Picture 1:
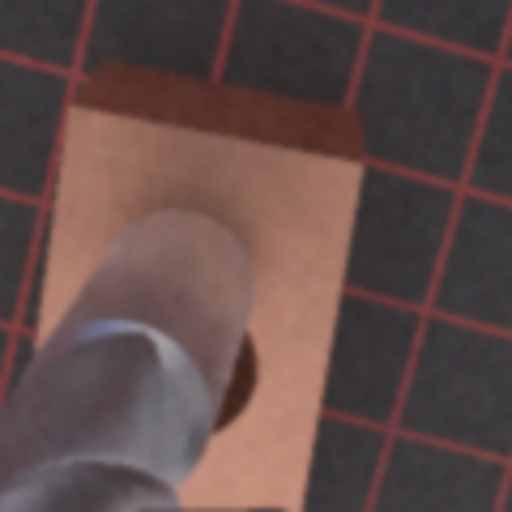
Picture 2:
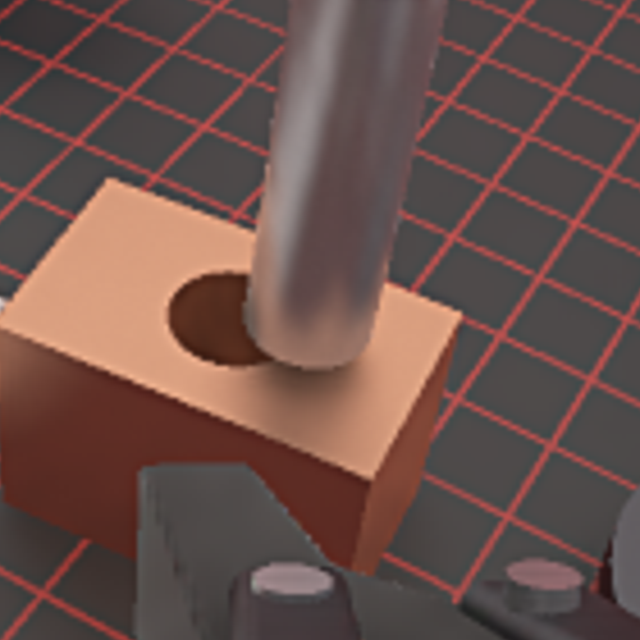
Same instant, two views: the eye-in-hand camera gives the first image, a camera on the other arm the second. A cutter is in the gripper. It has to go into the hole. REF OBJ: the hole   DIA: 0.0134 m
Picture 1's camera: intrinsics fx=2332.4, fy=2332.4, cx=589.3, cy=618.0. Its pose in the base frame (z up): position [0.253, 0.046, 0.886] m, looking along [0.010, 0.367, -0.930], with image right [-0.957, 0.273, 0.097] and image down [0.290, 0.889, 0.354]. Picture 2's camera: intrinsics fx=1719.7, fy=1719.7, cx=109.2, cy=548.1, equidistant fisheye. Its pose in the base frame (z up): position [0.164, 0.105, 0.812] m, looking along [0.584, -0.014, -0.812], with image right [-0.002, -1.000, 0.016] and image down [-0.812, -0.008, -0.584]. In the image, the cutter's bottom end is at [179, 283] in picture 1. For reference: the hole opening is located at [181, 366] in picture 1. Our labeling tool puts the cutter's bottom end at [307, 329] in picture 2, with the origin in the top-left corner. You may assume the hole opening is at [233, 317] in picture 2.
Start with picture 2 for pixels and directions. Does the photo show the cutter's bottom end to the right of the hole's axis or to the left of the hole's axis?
right
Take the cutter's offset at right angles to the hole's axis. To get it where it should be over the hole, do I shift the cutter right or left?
left
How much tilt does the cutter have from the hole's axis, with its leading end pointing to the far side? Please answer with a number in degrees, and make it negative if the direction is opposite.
-1
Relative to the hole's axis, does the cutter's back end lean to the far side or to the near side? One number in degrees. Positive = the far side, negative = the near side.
1
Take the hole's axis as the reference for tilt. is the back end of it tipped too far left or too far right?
right
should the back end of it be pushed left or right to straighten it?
left
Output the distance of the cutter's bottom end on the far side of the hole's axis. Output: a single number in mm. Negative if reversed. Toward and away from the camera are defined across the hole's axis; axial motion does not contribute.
-1
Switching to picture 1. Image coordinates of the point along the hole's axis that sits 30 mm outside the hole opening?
[154, 468]
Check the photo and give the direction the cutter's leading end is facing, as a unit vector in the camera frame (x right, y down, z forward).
[-0.07, -0.33, 0.94]
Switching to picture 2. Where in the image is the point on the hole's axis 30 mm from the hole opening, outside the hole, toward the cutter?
[256, 84]
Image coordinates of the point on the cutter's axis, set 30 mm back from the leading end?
[352, 91]
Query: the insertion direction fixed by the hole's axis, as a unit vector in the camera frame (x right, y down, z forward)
[-0.02, 0.58, 0.81]
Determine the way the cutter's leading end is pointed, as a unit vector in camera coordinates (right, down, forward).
[-0.05, 0.60, 0.80]
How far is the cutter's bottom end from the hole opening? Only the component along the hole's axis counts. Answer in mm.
1 mm
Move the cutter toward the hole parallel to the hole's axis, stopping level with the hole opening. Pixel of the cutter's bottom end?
[306, 337]
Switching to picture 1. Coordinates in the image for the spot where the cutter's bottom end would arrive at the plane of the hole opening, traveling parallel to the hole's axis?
[180, 280]
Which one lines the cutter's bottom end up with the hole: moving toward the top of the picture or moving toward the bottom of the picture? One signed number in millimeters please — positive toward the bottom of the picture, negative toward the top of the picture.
8
